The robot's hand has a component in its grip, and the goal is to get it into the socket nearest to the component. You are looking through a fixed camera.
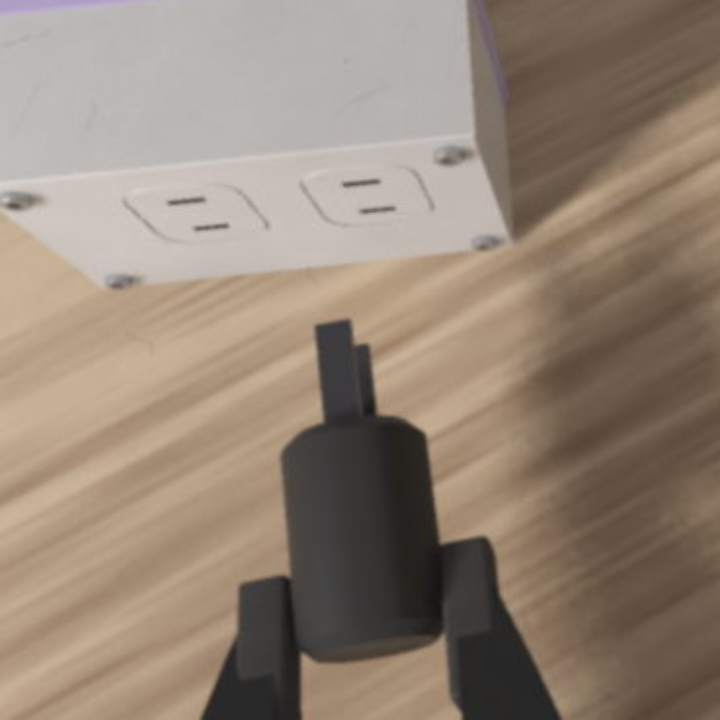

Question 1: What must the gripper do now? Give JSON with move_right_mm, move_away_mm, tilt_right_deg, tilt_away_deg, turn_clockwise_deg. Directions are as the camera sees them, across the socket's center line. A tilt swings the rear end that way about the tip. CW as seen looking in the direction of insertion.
{"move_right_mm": 5.6, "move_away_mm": -1.2, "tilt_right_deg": -4, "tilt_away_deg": 4, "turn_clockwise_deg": 1}
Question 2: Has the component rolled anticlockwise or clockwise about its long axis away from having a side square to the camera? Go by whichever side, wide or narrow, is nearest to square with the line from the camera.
Anticlockwise
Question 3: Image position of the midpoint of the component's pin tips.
(342, 334)
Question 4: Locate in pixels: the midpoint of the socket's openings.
(369, 196)
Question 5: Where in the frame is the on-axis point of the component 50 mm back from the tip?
(372, 612)
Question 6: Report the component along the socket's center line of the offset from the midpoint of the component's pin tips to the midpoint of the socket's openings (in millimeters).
26.3 mm
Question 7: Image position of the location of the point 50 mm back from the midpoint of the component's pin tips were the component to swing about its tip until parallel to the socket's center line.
(351, 617)
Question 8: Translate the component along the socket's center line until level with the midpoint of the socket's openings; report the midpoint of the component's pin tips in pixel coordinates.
(338, 200)
